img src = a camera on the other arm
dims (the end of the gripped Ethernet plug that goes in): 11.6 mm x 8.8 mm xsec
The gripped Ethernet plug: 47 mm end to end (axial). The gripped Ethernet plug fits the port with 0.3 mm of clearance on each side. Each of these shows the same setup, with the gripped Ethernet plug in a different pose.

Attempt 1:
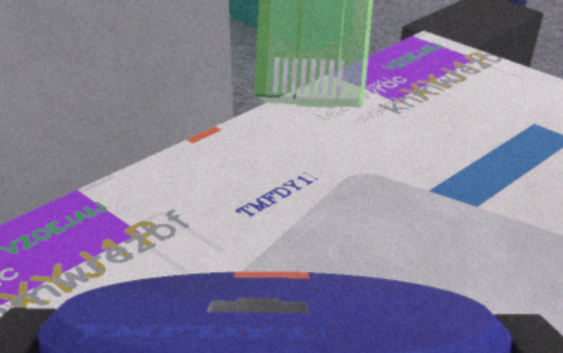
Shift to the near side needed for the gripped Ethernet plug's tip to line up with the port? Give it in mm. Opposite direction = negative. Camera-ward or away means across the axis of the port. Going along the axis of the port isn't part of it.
-0.1
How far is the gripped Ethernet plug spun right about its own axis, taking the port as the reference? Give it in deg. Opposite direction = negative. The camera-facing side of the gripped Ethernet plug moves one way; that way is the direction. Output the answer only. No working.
-10
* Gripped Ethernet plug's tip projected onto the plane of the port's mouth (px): (304, 307)

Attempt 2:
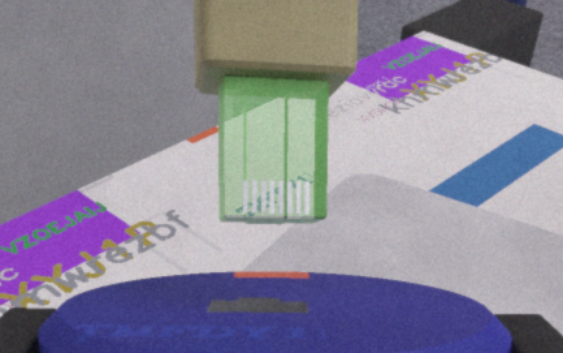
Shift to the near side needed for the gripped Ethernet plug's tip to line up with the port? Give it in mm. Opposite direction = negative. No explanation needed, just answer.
-2.0
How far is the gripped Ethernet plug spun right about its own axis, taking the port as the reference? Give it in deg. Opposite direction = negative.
10
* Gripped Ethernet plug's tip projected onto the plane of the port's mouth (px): (270, 309)

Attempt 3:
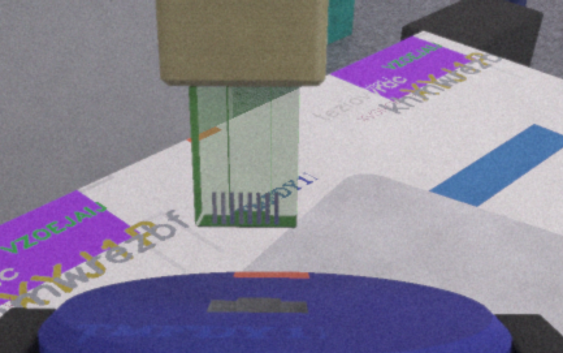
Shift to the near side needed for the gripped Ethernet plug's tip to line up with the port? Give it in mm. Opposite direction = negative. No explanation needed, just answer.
-1.1
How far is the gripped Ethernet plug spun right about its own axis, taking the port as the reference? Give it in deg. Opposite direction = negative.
-2
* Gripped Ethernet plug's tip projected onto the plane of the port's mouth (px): (247, 308)

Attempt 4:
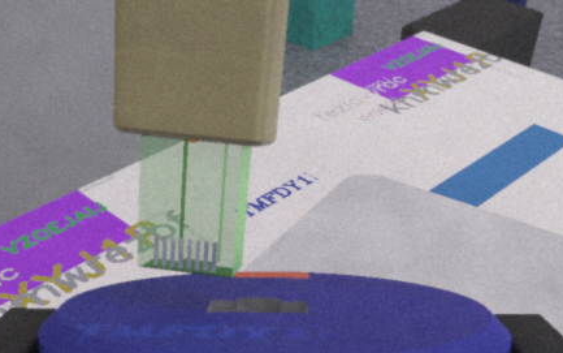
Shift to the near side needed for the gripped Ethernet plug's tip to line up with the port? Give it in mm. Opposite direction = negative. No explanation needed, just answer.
1.4
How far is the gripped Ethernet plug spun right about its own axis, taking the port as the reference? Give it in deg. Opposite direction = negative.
-7
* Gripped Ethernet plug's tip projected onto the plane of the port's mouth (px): (191, 304)

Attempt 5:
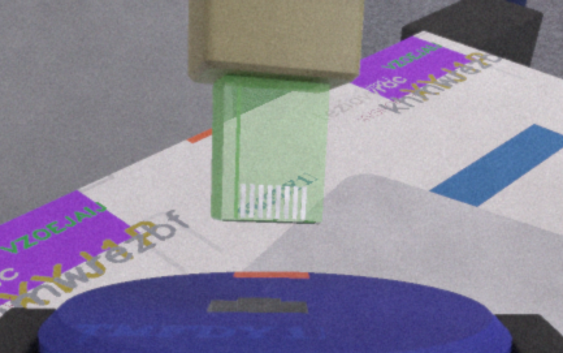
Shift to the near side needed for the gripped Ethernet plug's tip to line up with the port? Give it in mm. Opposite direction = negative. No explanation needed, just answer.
-2.7
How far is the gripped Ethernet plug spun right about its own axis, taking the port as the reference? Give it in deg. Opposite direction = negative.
16
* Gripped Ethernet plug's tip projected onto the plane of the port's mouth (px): (264, 310)

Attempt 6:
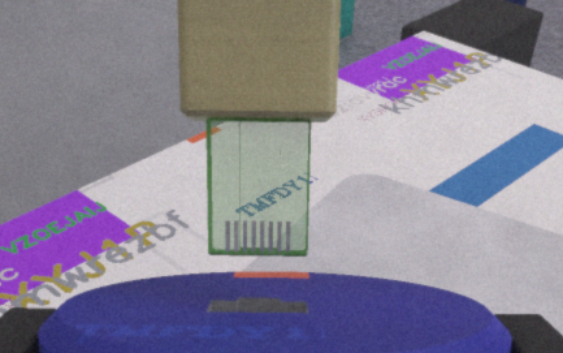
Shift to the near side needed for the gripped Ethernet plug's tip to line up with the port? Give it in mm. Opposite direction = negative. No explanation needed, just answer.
0.0
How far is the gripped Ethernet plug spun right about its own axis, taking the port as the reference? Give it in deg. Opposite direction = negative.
0
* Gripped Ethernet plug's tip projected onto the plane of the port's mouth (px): (258, 306)

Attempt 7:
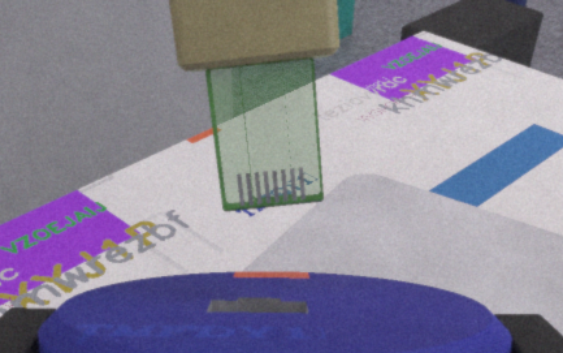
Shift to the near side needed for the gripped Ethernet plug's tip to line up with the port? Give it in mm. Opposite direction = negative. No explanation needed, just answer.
0.1
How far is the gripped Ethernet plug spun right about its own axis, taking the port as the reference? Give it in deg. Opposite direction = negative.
0
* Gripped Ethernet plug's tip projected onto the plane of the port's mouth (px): (272, 306)
